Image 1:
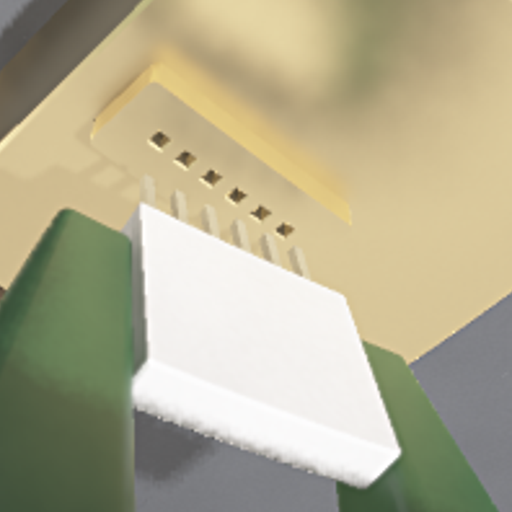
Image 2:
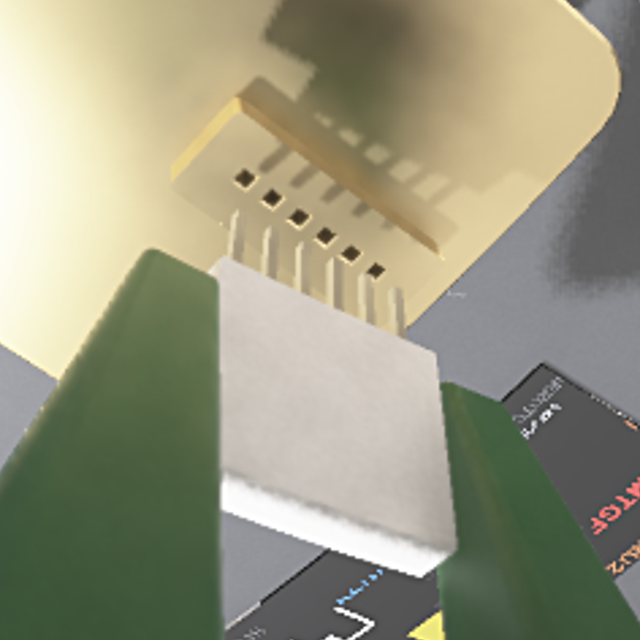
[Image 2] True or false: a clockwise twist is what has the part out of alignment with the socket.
False
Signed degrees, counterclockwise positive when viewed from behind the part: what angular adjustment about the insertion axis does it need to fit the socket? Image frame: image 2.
-10
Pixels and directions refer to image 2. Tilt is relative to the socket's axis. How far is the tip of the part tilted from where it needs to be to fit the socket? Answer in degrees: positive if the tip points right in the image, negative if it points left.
+9°
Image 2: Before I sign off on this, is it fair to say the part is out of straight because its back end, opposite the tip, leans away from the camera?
Yes
